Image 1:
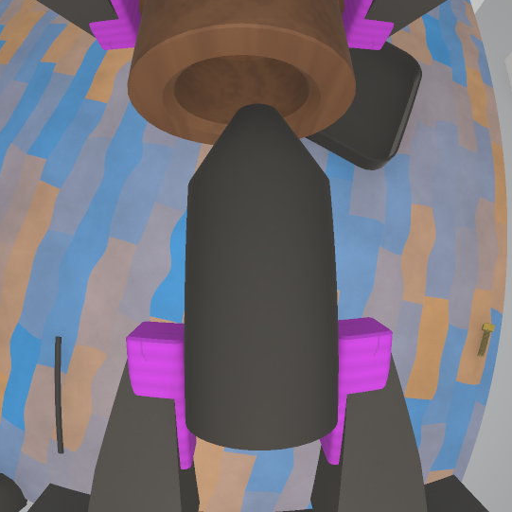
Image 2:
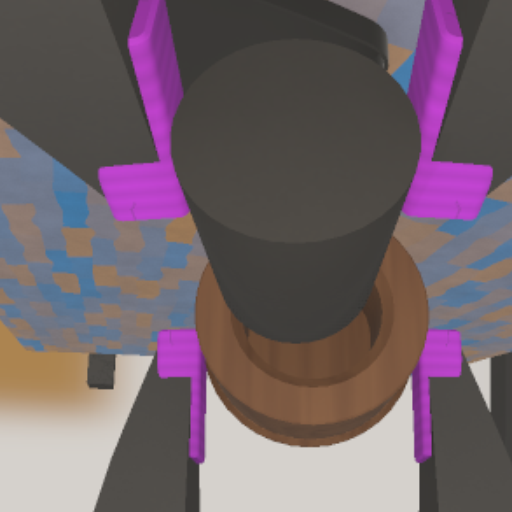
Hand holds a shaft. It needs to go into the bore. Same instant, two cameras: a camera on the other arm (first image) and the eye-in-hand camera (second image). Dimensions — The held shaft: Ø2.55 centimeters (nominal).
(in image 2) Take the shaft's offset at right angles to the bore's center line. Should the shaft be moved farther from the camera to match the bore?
No

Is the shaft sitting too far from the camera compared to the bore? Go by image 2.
Yes

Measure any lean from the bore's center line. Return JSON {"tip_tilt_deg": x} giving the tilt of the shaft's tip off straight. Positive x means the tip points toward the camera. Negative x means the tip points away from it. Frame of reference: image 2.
{"tip_tilt_deg": -2.3}

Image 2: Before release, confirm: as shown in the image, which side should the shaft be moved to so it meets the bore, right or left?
Right

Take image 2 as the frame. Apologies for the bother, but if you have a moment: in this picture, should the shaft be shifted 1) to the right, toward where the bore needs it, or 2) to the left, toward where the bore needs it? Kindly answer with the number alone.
1
